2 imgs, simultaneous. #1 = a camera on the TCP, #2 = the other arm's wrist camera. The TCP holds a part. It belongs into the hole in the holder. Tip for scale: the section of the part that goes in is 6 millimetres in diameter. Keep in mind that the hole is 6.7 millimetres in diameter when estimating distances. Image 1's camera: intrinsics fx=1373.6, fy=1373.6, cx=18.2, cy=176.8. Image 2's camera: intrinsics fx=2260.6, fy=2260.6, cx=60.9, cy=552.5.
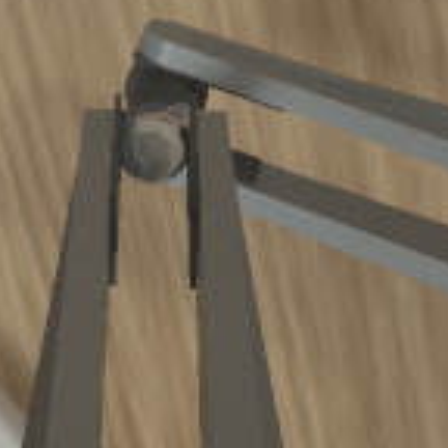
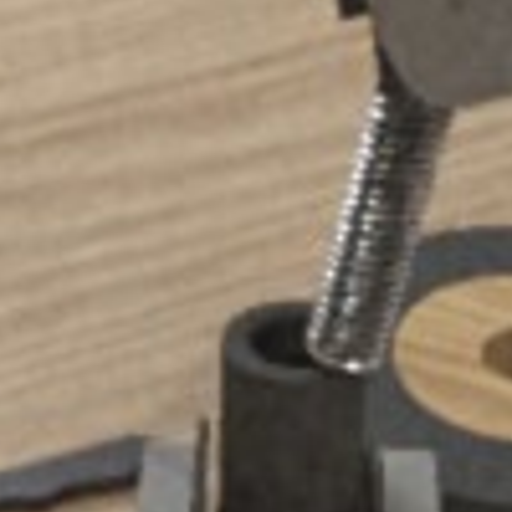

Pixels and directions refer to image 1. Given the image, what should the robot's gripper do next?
Tilt the part's tail end 6° to the right and 12° further from the camera, pivoting on its tip. Shift the part 3 mm to the left and 3 mm further from the camera. Then push it straight in.
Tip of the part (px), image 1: [180, 122]
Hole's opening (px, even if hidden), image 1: [157, 135]
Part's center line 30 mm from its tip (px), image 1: [154, 148]
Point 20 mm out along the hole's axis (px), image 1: [147, 184]
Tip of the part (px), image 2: [343, 353]
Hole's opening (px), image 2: [295, 339]
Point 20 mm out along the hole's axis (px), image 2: [308, 97]
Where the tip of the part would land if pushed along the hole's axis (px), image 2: [342, 361]
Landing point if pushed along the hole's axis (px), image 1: [181, 120]
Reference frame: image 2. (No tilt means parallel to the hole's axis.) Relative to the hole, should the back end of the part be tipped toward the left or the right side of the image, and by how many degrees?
Toward the left side, 11 degrees
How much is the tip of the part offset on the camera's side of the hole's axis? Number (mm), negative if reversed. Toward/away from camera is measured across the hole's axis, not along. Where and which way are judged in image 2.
3
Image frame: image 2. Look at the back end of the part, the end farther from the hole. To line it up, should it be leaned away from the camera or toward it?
Toward it
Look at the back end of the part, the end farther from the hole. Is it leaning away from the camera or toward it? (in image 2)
Away
